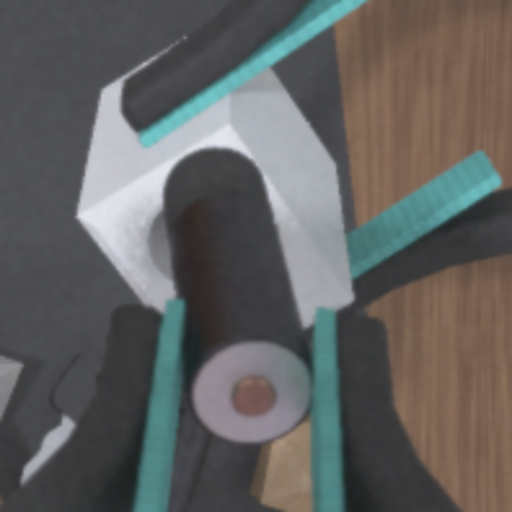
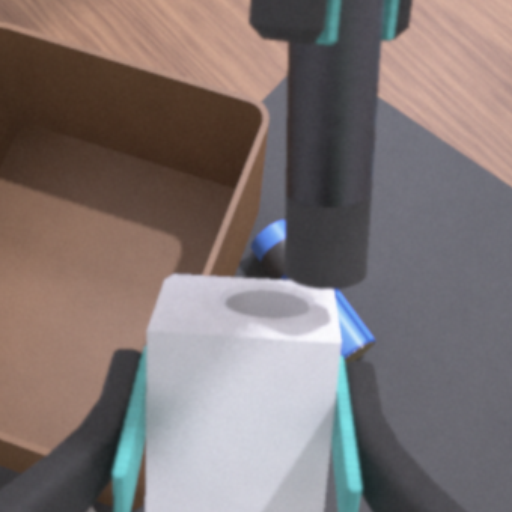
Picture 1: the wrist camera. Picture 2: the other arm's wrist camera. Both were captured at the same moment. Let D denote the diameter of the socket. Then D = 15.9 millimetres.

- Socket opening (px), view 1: [201, 245]
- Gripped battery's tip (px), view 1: [214, 193]
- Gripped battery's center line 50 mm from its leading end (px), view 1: [252, 393]
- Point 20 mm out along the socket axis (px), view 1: [198, 315]
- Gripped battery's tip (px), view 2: [325, 274]
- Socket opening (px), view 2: [267, 300]
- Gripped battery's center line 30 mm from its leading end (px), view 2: [332, 100]
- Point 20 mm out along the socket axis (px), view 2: [274, 195]
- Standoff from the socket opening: 8.7 mm
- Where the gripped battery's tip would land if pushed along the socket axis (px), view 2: [320, 320]
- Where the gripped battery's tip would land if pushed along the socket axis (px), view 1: [214, 166]
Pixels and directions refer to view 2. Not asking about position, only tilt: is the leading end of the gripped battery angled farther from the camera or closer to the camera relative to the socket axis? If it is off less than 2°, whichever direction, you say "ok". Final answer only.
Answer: Farther
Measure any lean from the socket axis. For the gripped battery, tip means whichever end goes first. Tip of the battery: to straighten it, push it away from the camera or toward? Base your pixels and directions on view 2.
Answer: Toward
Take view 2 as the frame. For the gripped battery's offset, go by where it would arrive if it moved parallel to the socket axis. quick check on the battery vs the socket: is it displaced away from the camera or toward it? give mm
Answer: toward the camera, 8.2 mm
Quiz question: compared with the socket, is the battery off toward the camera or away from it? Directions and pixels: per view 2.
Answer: Toward it
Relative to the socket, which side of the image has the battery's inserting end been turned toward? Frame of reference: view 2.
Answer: Right
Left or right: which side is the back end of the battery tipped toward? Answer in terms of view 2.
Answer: Left
